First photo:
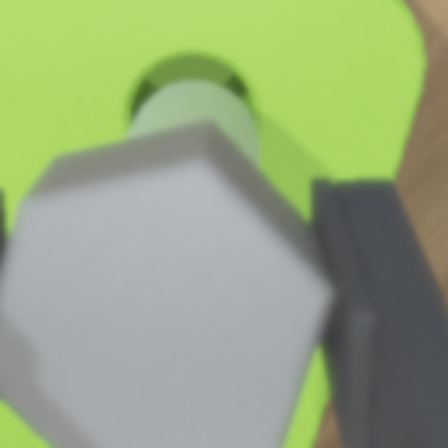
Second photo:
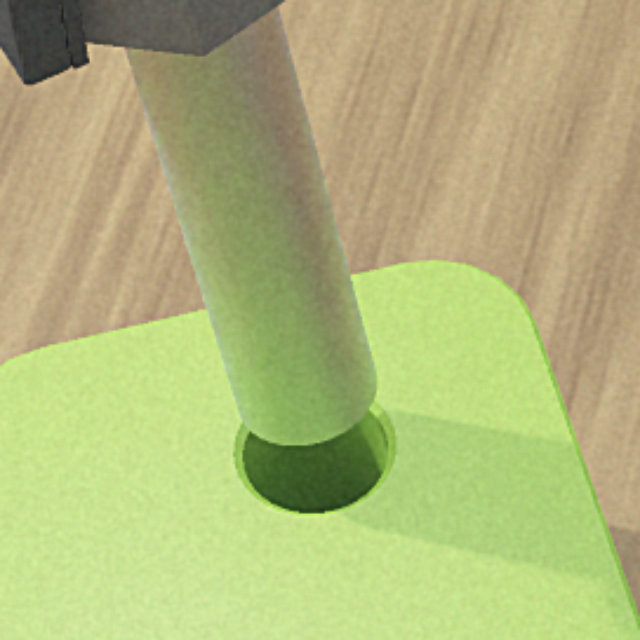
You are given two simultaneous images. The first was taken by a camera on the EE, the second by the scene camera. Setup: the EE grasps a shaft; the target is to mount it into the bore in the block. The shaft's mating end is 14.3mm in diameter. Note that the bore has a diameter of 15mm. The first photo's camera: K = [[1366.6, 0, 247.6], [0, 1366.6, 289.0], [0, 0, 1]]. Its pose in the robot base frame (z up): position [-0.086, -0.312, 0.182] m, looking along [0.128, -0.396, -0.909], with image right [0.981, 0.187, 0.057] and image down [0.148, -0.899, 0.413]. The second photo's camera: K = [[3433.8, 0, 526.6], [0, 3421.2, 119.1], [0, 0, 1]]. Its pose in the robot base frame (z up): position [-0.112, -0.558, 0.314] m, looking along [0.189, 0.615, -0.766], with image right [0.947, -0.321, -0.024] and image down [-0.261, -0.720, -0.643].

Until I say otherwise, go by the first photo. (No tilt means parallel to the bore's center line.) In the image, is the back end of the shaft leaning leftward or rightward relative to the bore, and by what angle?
Leftward, 3°

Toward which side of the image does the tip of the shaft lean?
Right

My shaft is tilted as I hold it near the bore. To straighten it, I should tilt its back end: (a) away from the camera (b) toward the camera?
a

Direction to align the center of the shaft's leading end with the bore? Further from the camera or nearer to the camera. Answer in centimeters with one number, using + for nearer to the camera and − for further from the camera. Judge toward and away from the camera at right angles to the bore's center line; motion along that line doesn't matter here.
0.01
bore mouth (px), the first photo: (193, 118)
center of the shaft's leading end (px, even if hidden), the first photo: (194, 142)
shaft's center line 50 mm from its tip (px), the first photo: (172, 245)
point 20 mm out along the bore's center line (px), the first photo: (196, 175)
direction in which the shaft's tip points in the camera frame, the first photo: [0.00, -0.27, 0.96]
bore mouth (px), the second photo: (315, 447)
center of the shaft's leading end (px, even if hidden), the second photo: (309, 399)
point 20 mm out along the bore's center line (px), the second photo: (300, 331)
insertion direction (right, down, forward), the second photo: [0.02, 0.64, 0.77]
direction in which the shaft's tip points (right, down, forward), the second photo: [0.15, 0.72, 0.68]
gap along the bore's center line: 0.87 cm
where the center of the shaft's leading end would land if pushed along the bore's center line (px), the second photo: (315, 448)
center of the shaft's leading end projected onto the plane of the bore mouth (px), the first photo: (193, 119)
